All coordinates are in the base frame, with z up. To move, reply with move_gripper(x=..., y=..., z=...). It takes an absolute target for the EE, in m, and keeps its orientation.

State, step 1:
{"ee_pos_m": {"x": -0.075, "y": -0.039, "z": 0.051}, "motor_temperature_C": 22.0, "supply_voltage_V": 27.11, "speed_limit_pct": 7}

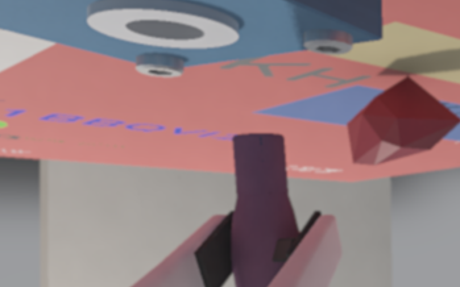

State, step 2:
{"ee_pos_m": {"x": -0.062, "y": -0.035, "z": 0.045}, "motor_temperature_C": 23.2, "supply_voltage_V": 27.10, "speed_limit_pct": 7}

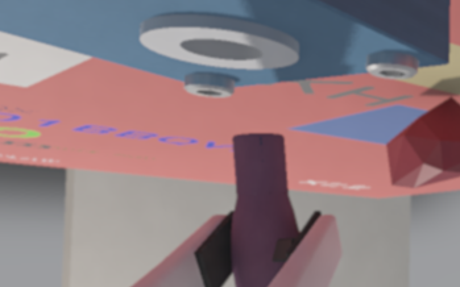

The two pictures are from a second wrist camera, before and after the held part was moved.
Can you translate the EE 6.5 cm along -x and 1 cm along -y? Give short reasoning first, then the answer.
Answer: Now at {"x": -0.062, "y": -0.035, "z": 0.045}
Move by {"x": -0.065, "y": -0.010, "z": 0.000}
x: -0.062 - 0.065 = -0.127
y: -0.035 - 0.010 = -0.045
z: 0.045 + 0.000 = 0.045
=> move_gripper(x=-0.127, y=-0.045, z=0.045)
